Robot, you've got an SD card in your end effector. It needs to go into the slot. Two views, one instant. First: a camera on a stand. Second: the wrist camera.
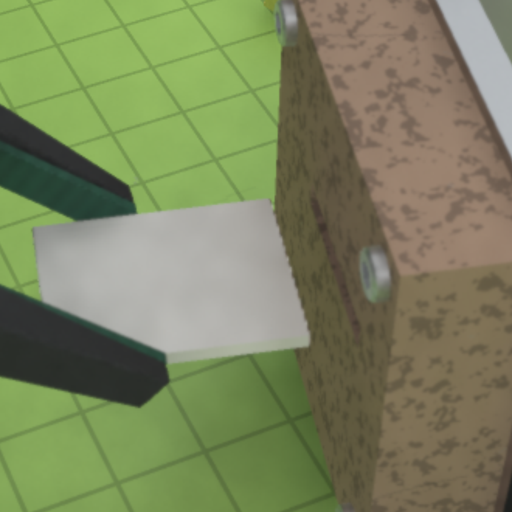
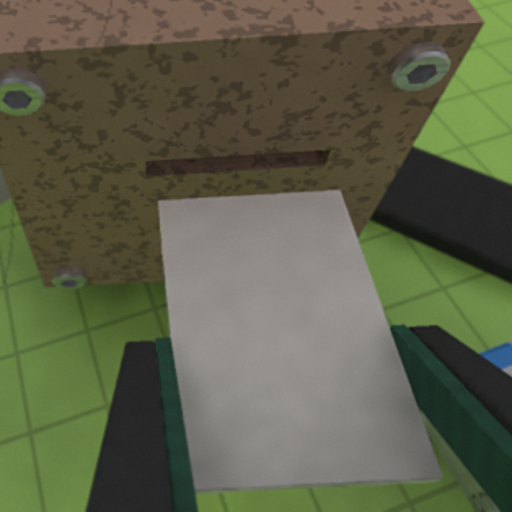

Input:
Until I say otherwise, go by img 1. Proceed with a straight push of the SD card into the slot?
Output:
Yes. It's lined up and straight, so guide it straight in.
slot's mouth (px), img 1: (334, 261)
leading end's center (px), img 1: (289, 269)
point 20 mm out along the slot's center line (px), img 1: (179, 281)
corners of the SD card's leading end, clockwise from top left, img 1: (270, 198), (310, 335), (310, 346), (270, 209)
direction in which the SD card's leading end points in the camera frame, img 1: [0.99, -0.12, 0.04]
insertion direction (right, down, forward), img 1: [0.99, -0.12, 0.04]
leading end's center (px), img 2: (247, 198)
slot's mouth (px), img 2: (236, 163)
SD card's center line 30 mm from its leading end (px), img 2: (306, 462)
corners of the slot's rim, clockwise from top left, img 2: (145, 161), (331, 149), (324, 165), (146, 176)
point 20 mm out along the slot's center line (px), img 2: (268, 302)
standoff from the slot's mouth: 5.9 mm
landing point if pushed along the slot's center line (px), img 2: (239, 162)
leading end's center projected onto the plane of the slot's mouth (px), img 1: (334, 263)
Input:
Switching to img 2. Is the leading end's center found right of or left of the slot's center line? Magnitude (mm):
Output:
right, 0.4 mm
